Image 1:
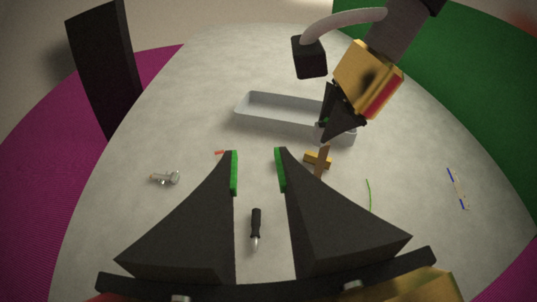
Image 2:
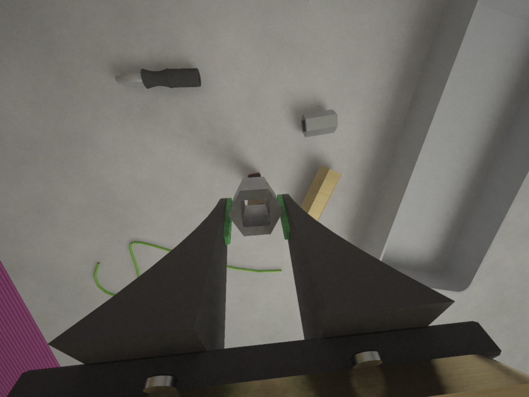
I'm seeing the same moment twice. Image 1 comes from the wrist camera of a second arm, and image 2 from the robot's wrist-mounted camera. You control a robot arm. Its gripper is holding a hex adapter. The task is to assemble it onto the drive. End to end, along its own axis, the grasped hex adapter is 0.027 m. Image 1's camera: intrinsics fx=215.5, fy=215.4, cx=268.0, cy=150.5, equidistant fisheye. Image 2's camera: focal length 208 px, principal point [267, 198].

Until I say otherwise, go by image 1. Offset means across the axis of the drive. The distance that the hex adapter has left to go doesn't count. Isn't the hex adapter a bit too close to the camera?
Yes

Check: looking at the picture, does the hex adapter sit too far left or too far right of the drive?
Too far left

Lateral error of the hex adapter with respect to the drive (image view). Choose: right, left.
Left

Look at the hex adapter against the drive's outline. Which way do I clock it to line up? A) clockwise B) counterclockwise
B

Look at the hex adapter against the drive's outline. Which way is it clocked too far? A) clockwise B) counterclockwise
A

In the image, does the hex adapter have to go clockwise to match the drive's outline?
No.
